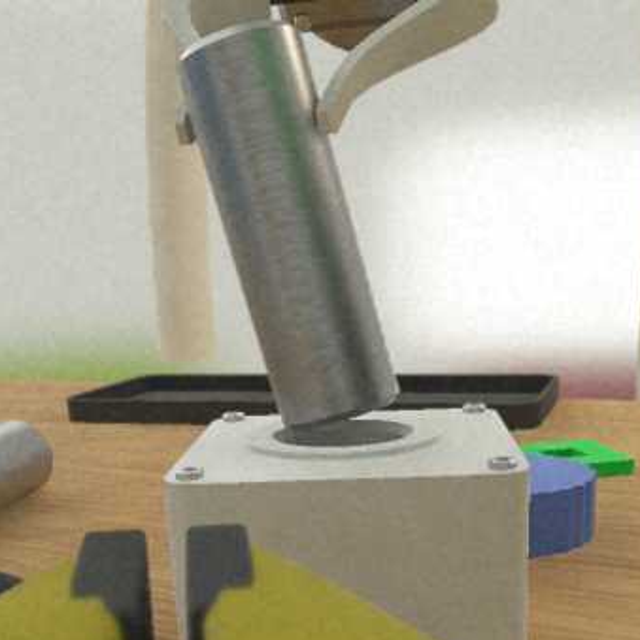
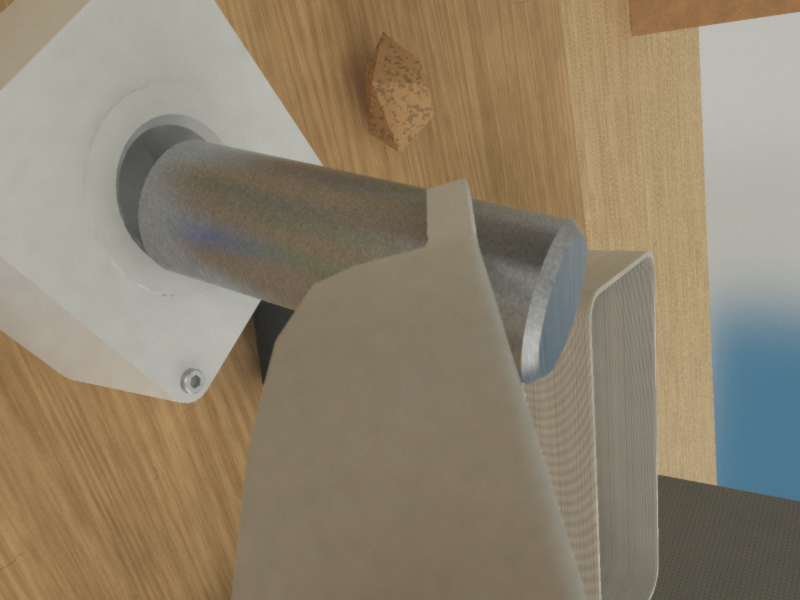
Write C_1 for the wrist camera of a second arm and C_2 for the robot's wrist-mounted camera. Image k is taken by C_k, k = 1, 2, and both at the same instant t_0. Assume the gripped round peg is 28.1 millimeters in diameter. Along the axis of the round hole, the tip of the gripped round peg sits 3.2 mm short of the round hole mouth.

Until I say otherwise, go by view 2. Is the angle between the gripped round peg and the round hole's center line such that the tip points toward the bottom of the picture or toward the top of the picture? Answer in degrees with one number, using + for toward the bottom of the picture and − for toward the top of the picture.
-13
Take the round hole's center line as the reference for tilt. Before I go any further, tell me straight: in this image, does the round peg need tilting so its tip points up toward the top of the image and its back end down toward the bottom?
No
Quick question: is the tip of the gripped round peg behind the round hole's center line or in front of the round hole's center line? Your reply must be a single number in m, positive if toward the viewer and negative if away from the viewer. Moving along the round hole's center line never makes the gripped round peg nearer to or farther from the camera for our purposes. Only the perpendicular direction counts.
+0.0030
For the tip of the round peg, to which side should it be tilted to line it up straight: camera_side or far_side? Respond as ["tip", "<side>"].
["tip", "far_side"]
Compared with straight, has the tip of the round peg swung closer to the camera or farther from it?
closer
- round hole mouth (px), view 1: (342, 432)
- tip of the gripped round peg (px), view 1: (343, 415)
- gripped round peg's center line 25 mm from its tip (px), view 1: (312, 309)
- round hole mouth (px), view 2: (183, 192)
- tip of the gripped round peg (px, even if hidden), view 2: (182, 205)
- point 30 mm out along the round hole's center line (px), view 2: (285, 188)
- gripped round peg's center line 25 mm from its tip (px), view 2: (278, 230)
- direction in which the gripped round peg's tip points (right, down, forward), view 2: [-0.88, -0.25, 0.41]
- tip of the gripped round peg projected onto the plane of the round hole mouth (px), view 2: (173, 205)
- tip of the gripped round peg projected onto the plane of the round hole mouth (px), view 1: (343, 429)
